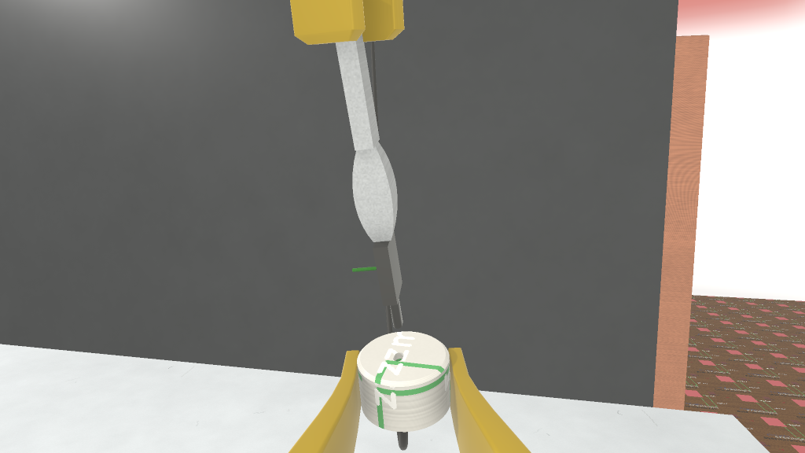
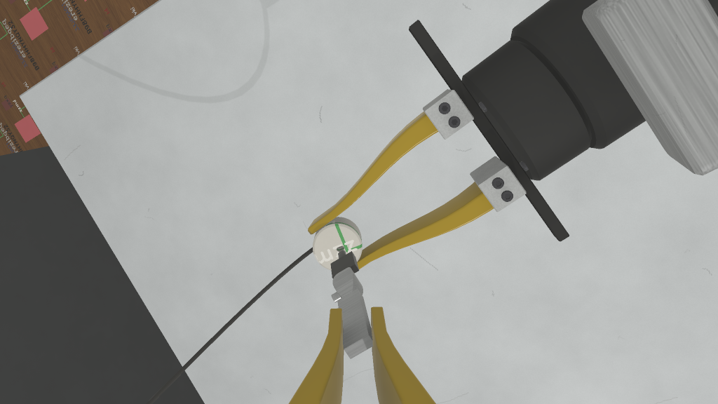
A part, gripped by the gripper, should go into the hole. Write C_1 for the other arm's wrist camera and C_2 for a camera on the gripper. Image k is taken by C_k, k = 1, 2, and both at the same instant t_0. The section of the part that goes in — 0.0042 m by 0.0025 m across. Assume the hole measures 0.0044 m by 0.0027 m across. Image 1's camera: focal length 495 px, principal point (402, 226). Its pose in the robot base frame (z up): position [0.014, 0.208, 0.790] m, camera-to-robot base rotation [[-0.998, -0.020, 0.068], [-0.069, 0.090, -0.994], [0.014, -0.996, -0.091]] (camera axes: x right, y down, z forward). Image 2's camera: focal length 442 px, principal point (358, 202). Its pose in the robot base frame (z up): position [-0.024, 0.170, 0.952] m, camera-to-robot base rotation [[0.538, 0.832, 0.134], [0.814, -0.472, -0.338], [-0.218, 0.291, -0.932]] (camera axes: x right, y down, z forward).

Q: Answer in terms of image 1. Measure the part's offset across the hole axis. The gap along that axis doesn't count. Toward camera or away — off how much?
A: 1.6 mm toward the camera.
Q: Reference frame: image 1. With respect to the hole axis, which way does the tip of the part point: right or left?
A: right
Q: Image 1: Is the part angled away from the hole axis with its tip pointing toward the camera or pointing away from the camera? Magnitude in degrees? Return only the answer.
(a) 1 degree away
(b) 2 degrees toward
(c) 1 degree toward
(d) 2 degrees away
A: d
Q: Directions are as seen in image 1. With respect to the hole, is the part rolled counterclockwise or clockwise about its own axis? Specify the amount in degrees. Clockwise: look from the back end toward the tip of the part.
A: Hard to tell from this view: somewhere between 12 degrees clockwise and 16 degrees counterclockwise. I'd look again from closer, or from another side.
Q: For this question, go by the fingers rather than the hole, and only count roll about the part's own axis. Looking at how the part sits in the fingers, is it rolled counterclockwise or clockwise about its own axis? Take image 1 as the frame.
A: counterclockwise
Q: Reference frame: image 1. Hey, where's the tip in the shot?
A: (398, 324)
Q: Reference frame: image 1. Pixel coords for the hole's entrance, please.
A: (398, 356)
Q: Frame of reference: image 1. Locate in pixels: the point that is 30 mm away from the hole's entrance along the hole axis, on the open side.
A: (391, 261)
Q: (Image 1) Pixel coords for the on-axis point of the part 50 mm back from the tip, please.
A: (368, 149)
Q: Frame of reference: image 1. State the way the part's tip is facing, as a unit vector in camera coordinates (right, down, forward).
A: [0.14, 0.92, 0.37]
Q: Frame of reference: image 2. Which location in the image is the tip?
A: (341, 253)
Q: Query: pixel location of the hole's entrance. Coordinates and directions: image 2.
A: (340, 248)
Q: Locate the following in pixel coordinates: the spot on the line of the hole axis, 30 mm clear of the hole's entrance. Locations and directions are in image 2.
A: (339, 268)
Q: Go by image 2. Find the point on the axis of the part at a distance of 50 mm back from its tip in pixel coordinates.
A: (350, 297)
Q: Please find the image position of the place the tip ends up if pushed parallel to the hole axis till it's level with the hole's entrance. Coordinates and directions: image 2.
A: (342, 246)
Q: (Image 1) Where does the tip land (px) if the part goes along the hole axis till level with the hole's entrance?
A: (400, 359)
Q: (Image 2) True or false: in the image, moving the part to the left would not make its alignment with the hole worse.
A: True
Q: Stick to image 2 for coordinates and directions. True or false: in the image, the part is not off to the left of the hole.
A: True
